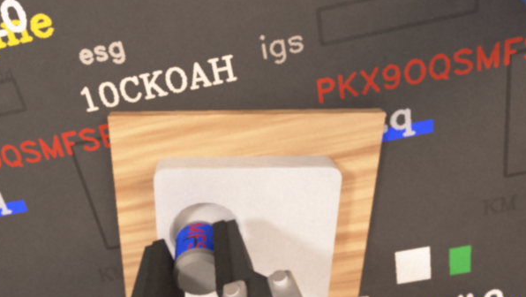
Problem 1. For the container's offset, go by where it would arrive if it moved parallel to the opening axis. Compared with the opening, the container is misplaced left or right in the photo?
Left
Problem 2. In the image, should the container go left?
No
